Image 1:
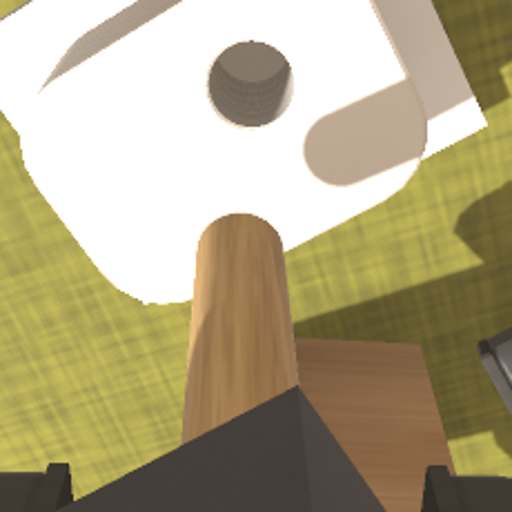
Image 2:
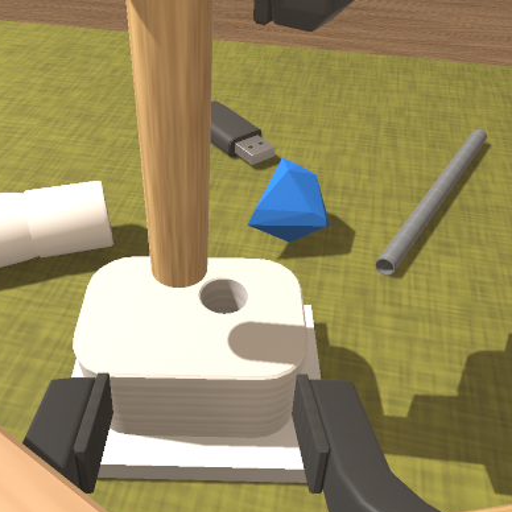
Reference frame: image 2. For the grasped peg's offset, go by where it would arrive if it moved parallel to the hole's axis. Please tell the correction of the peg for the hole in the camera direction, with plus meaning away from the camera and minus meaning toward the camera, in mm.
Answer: +10.9 mm

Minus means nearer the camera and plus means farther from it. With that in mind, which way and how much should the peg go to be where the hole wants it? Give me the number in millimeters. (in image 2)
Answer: +10.9 mm

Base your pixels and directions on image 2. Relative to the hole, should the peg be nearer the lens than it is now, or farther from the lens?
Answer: Farther

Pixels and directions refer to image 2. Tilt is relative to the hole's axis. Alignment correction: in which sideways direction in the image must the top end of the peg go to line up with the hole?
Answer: Left

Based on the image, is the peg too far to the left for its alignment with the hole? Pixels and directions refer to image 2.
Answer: Yes

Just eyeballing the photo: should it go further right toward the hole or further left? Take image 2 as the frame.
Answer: It should go further right.
